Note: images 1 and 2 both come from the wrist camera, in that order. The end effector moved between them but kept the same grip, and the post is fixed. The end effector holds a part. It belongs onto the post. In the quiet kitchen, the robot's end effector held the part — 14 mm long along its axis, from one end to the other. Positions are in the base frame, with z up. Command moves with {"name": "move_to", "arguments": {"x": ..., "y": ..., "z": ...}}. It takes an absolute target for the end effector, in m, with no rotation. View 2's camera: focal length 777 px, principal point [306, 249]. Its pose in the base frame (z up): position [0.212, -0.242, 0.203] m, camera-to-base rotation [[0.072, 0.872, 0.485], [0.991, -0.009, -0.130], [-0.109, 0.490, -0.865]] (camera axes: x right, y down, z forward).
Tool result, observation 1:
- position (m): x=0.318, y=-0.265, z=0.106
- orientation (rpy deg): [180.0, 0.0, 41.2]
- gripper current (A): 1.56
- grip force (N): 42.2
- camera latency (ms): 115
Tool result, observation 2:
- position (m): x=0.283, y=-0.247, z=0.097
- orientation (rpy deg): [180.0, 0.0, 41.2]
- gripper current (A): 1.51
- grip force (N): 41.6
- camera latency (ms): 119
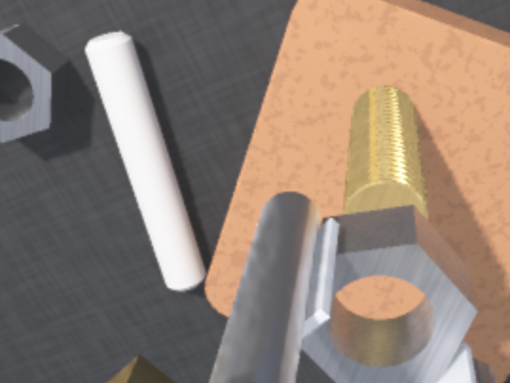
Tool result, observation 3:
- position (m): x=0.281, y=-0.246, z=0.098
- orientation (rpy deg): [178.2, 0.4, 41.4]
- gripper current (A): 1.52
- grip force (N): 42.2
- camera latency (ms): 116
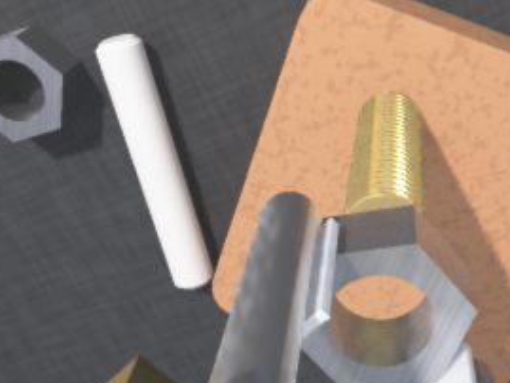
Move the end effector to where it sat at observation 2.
{"name": "move_to", "arguments": {"x": 0.283, "y": -0.247, "z": 0.097}}

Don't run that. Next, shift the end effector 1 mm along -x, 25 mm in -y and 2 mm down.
{"name": "move_to", "arguments": {"x": 0.280, "y": -0.271, "z": 0.096}}

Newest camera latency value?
116 ms
